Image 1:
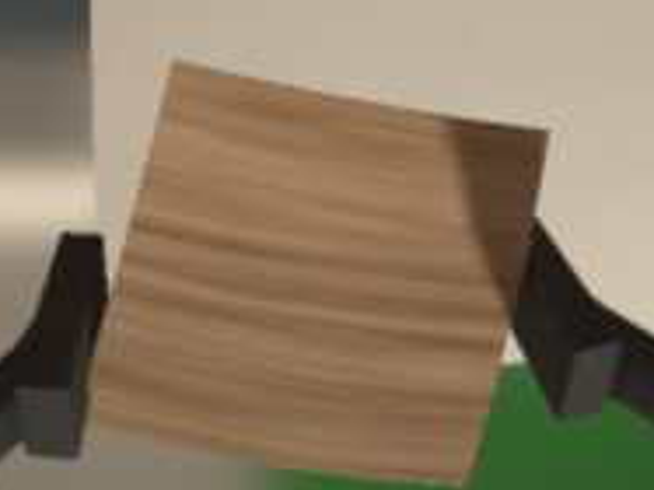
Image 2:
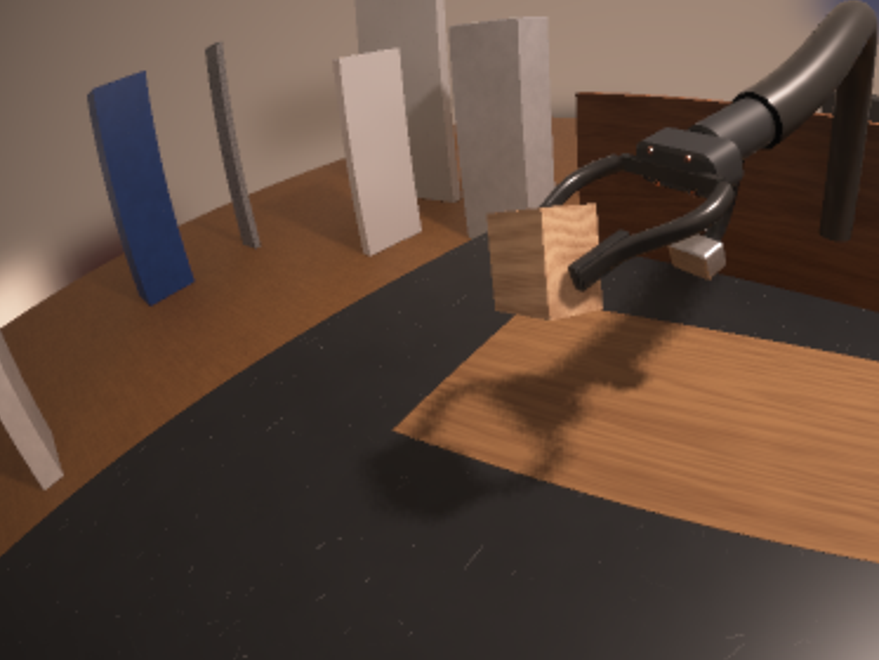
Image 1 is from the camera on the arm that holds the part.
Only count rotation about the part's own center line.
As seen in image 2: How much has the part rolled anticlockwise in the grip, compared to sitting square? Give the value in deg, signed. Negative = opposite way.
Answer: 15
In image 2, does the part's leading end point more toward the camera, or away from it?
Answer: Toward
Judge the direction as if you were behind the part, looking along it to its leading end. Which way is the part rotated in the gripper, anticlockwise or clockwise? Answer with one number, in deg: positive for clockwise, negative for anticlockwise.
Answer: 15
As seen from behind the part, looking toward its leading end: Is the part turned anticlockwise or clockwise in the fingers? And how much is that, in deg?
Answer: Clockwise, 15°
